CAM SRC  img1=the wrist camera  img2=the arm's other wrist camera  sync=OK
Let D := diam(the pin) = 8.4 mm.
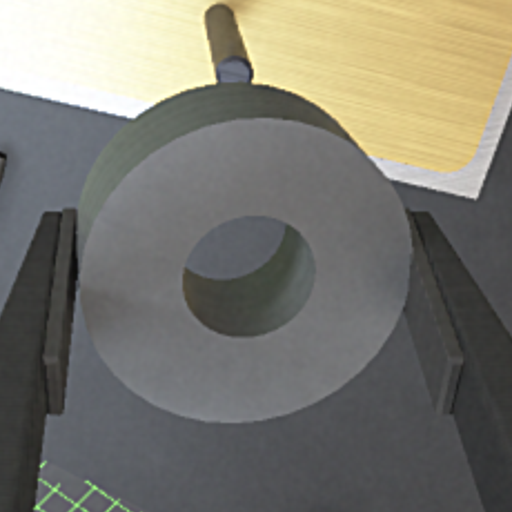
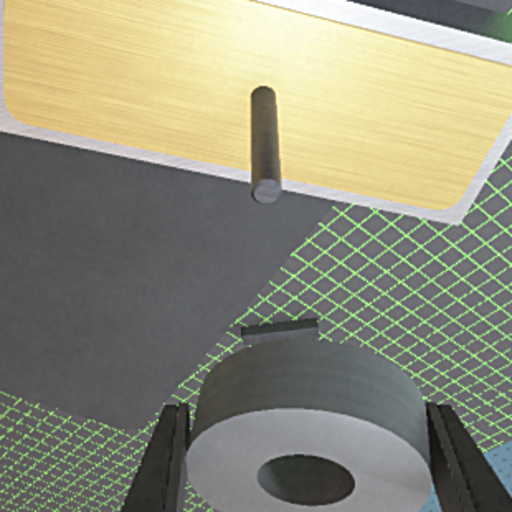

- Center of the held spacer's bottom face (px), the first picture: (227, 225)
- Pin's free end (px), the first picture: (234, 75)
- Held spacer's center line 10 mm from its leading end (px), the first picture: (241, 259)
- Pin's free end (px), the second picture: (266, 194)
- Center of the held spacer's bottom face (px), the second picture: (310, 412)
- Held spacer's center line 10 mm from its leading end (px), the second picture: (307, 457)
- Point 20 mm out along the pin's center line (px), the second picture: (268, 243)
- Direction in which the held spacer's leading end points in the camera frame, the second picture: [0.12, -0.69, 0.71]
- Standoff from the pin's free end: 69.5 mm
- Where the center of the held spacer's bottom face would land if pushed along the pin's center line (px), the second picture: (292, 193)
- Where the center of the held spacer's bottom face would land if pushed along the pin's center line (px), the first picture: (202, 77)
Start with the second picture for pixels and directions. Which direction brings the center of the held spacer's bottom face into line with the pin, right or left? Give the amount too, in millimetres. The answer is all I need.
Left, 6.9 mm
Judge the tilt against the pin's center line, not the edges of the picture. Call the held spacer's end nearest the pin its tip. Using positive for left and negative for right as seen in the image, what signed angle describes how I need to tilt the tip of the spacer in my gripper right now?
7°
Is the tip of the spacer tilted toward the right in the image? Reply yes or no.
yes
